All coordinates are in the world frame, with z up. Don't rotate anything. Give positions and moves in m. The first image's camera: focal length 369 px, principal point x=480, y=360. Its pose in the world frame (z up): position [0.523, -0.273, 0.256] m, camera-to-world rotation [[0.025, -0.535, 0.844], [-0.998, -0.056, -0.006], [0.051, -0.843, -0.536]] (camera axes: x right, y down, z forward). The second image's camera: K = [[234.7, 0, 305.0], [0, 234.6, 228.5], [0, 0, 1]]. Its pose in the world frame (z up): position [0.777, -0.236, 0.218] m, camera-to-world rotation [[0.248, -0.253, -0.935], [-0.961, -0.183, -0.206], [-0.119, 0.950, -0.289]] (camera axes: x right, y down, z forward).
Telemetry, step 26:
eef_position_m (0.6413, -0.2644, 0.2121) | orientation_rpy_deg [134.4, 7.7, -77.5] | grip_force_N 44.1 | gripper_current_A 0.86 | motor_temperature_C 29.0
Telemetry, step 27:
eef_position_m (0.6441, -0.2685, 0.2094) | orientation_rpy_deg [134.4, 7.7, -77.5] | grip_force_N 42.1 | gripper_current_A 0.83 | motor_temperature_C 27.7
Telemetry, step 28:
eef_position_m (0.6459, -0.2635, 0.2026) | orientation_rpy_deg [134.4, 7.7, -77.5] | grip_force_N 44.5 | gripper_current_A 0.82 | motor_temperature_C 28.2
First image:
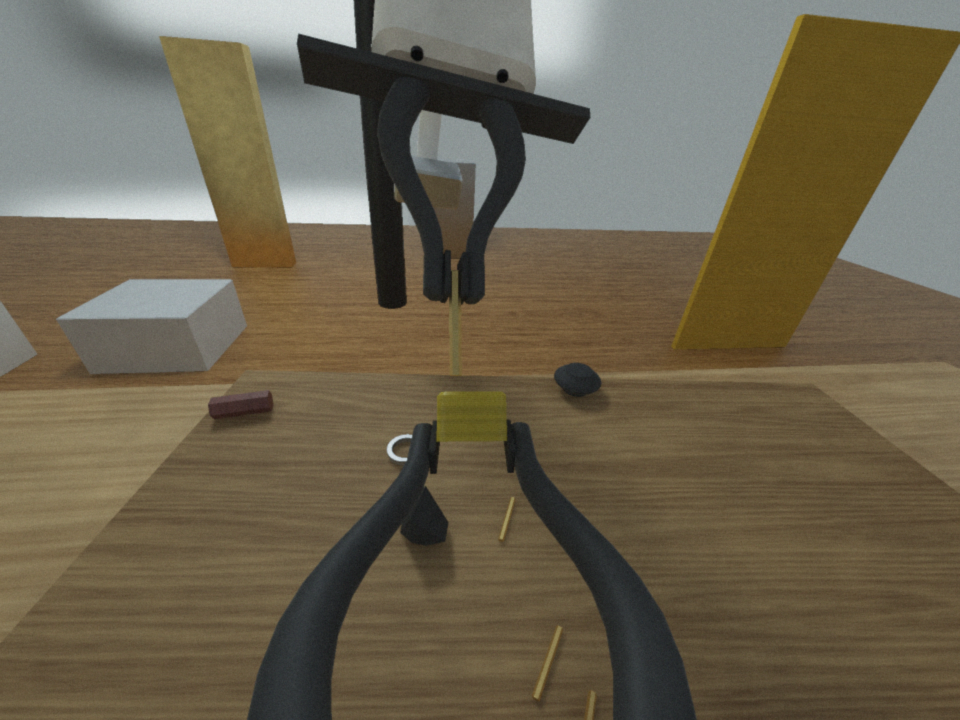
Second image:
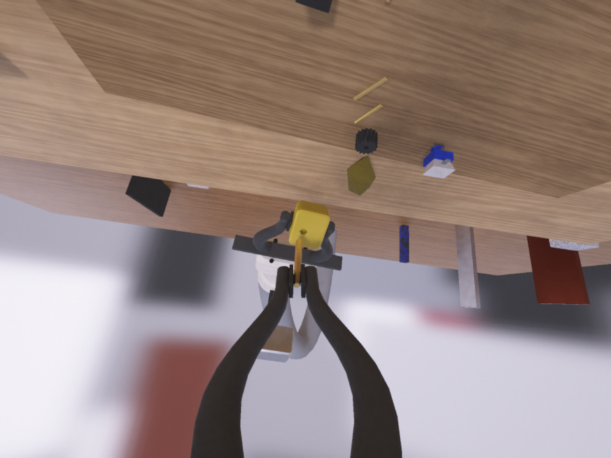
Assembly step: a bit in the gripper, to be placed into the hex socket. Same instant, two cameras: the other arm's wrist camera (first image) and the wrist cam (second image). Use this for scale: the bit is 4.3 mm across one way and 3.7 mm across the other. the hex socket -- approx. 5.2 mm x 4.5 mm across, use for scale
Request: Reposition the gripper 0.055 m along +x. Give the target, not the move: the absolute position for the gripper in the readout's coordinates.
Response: (0.7009, -0.2635, 0.2026)
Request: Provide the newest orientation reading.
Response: [134.4, 7.7, -77.5]
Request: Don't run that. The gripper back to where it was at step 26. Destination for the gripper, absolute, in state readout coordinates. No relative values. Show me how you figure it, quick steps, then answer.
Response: Now at (0.6459, -0.2635, 0.2026)
Move by (-0.0046, -0.0009, 0.0095)
x: 0.6459 - 0.0046 = 0.6413
y: -0.2635 - 0.0009 = -0.2644
z: 0.2026 + 0.0095 = 0.2121
Final answer: (0.6413, -0.2644, 0.2121)
